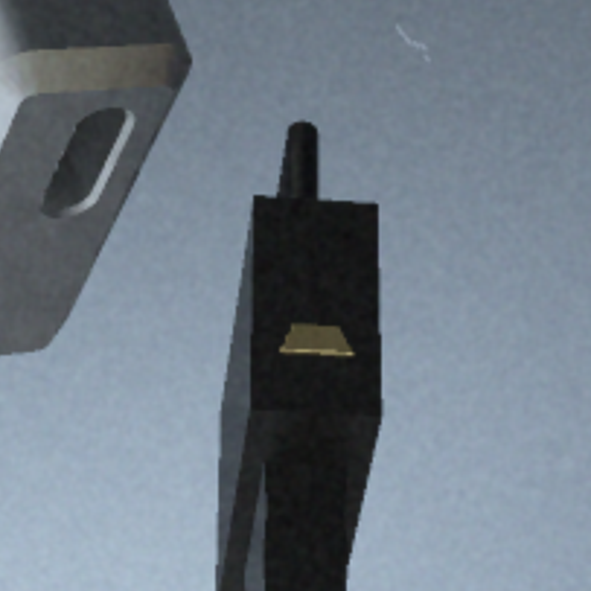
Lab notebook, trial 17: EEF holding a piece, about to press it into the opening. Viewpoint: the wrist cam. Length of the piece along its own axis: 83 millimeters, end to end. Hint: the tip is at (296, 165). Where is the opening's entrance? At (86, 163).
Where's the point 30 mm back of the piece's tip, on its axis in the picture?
(294, 531)
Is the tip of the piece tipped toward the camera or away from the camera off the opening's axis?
away
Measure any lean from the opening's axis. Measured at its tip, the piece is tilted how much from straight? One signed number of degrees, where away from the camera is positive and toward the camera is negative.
+11°
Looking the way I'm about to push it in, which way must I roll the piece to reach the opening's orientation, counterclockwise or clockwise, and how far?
Clockwise, 13°.
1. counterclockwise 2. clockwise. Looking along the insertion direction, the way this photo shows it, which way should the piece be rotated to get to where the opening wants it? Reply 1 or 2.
2
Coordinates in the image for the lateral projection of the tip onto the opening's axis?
(98, 197)
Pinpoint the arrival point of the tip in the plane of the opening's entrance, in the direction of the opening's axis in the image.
(282, 133)
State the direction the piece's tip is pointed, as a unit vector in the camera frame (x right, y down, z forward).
[-0.06, -0.73, 0.69]
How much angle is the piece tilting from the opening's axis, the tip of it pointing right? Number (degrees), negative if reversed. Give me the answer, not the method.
18
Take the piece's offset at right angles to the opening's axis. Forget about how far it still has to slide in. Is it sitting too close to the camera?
No
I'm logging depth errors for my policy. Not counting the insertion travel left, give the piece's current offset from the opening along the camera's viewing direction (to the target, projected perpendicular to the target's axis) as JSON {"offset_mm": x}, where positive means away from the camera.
{"offset_mm": 5.9}
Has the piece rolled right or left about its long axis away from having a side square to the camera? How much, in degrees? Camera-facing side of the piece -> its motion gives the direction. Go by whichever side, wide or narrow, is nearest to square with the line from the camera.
right, 6°
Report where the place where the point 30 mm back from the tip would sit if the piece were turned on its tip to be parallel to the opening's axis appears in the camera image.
(453, 534)
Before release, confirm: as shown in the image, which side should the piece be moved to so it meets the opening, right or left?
Left
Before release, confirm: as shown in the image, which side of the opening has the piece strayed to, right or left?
Right
